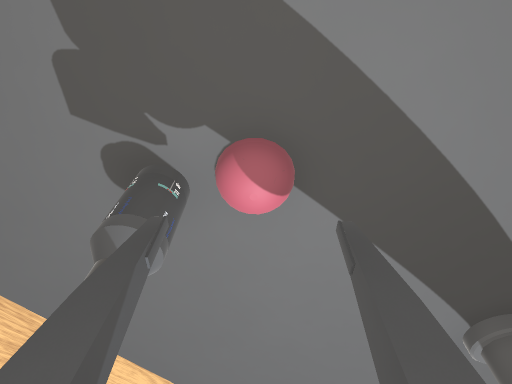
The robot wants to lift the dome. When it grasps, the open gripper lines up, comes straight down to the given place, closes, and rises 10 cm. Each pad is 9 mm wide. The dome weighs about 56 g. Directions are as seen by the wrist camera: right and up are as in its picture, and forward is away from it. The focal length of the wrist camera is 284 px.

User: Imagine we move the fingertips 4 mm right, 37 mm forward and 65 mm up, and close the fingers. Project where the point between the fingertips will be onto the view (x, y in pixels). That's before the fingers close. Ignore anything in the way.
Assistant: (258, 133)

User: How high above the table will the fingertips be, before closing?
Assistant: 13 mm

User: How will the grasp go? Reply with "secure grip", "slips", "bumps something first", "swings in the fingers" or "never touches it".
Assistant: never touches it

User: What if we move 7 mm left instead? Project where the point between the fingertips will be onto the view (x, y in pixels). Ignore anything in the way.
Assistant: (240, 222)

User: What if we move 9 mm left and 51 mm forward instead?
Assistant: (242, 216)

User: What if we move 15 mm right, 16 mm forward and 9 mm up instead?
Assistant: (273, 207)

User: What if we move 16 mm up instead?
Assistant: (251, 198)

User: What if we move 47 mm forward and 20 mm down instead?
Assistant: (252, 241)

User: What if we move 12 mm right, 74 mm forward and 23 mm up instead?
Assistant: (266, 188)

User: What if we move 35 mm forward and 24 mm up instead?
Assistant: (252, 187)
